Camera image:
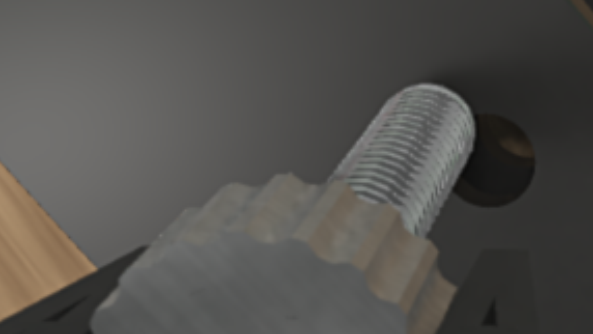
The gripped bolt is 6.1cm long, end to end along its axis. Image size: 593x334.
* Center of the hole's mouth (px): (487, 160)
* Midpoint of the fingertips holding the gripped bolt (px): (337, 275)
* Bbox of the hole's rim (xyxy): [439, 113, 535, 207]
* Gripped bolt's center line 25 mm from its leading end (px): (375, 210)
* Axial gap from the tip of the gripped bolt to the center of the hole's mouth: 3 mm
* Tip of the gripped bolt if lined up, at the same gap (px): (482, 166)
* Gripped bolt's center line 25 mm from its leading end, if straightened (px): (361, 184)
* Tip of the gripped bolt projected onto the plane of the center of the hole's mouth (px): (434, 122)

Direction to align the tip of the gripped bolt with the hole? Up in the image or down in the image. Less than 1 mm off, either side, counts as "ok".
Down

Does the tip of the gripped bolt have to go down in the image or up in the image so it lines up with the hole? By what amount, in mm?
5 mm down

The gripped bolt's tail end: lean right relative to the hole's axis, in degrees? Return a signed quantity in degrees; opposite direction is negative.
3

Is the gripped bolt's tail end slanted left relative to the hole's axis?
No

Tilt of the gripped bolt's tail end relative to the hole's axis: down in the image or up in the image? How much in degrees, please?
7 degrees down
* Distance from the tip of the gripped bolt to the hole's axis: 8 mm
